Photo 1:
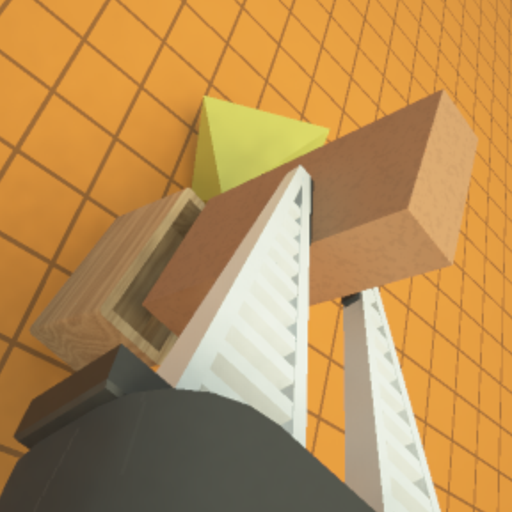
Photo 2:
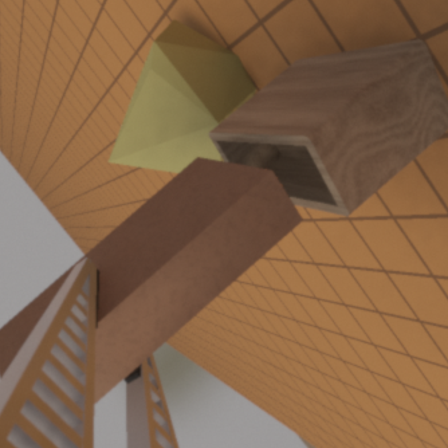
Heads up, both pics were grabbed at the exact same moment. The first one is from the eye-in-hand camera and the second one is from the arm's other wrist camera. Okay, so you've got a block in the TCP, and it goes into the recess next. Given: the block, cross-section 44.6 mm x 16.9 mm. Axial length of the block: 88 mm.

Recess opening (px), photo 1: (175, 270)
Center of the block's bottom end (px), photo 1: (197, 266)
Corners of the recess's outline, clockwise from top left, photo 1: (189, 198), (227, 238), (159, 352), (112, 309)
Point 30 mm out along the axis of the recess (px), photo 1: (242, 250)
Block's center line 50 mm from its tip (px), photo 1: (320, 218)
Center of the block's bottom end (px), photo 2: (245, 185)
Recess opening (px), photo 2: (270, 170)
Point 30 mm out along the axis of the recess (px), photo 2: (193, 234)
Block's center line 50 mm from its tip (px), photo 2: (116, 297)
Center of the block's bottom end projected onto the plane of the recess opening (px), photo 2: (267, 166)
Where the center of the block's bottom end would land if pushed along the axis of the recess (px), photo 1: (178, 271)
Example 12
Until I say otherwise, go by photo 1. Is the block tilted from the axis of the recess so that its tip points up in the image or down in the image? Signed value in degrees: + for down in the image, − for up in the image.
3
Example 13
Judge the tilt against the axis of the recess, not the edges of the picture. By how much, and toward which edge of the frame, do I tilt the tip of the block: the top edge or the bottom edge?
3° toward the top edge
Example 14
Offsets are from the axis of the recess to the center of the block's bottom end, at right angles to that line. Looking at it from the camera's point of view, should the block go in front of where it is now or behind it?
front
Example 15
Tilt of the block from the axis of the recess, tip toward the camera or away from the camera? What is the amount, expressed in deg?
0°
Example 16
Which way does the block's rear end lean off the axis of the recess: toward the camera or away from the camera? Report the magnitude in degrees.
0°
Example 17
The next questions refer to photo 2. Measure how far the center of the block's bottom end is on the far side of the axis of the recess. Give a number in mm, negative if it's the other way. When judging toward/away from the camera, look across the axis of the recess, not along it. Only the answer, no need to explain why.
0.1
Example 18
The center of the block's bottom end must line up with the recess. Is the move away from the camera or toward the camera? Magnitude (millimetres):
Toward, 0.1 mm
